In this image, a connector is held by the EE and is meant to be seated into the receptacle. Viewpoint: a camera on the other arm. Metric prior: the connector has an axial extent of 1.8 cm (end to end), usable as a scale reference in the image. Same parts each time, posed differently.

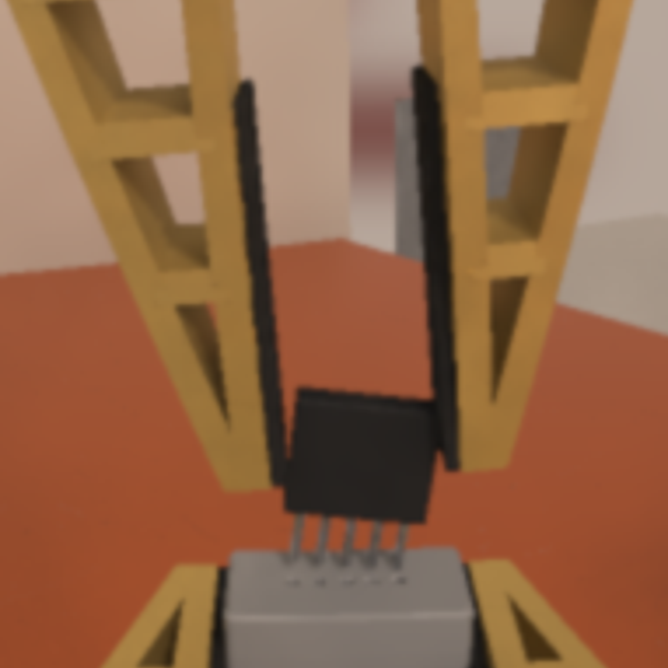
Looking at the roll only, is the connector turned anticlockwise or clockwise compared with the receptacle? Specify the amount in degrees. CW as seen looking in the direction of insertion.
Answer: Clockwise, 1°
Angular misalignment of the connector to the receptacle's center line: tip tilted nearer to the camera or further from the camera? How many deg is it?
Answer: 0°
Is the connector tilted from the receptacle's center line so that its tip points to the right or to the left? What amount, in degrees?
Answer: Left, 7°
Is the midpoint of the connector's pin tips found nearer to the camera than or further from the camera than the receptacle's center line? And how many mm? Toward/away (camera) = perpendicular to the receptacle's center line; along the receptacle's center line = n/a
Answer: Further, 2 mm
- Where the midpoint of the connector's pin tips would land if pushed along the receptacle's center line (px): [345, 570]
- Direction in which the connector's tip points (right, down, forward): [-0.12, 0.98, 0.15]

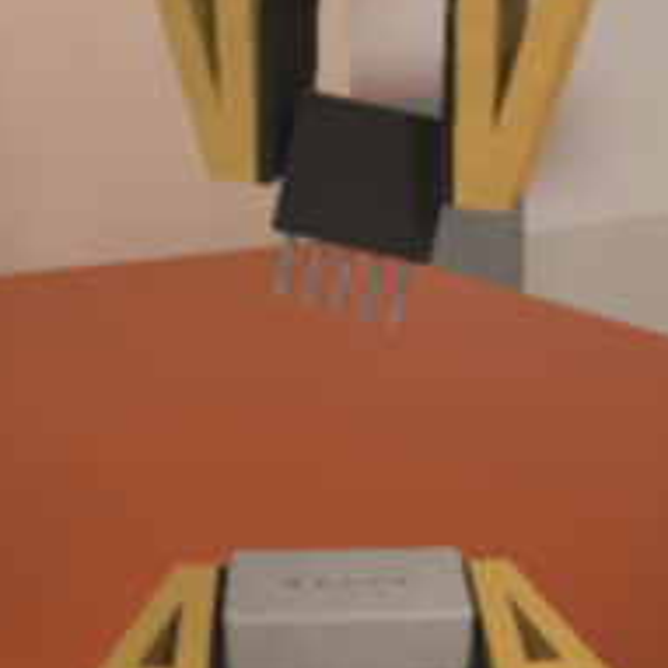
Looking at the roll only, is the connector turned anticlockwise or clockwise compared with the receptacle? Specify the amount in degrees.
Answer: Clockwise, 7°
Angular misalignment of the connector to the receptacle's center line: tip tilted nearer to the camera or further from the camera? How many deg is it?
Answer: Nearer, 5°
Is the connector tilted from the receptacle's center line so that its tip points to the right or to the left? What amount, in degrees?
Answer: Left, 12°
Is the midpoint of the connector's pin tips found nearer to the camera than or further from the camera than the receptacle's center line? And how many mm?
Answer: Nearer, 4 mm
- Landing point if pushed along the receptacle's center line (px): [335, 600]
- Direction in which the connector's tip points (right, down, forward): [-0.21, 0.98, 0.06]

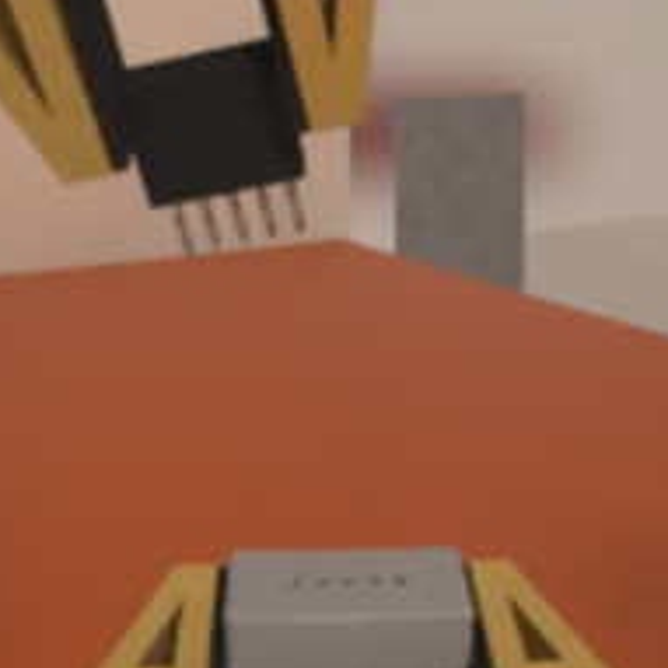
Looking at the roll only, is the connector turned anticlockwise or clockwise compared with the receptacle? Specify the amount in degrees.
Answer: 0°
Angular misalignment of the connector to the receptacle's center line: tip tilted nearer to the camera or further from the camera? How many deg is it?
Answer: Further, 17°
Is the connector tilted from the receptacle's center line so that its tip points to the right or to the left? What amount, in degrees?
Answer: Right, 12°
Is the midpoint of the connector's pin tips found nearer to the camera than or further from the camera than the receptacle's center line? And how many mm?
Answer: 0 mm
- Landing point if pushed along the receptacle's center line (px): [252, 578]
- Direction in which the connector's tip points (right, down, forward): [0.21, 0.88, 0.43]
